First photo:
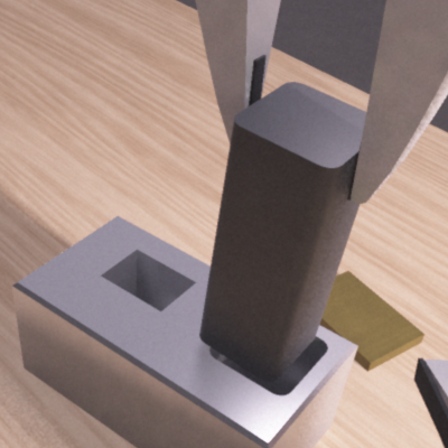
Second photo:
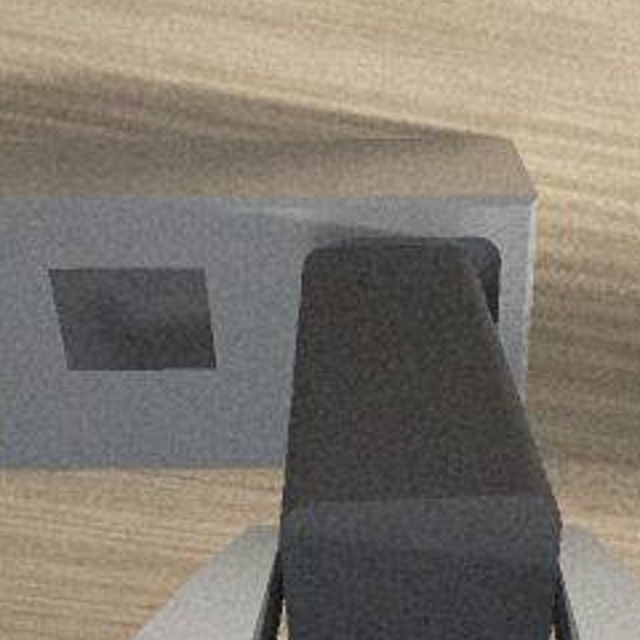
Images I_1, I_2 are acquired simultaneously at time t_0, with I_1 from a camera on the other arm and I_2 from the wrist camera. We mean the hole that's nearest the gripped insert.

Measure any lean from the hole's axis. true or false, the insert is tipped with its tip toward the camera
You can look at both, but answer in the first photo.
false
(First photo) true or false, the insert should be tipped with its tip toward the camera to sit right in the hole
true
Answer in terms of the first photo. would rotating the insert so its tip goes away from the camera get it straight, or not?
no
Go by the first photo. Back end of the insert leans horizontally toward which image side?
Right
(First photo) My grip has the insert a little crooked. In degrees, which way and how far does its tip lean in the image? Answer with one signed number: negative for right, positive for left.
2°
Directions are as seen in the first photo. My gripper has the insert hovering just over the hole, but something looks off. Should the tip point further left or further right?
Further right.
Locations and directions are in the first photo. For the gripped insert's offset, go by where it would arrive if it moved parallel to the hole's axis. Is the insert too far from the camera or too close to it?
Too far from the camera, by 2.4 mm.
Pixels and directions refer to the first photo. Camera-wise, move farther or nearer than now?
Nearer
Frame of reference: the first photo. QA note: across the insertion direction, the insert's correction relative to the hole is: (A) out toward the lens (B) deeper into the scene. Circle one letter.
A
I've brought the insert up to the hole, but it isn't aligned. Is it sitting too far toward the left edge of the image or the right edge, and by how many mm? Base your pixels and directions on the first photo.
The left edge, 5.3 mm
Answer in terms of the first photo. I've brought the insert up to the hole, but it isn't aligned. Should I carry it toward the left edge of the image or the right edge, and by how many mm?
The right edge, 5.3 mm
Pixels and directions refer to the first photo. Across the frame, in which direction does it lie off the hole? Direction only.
left
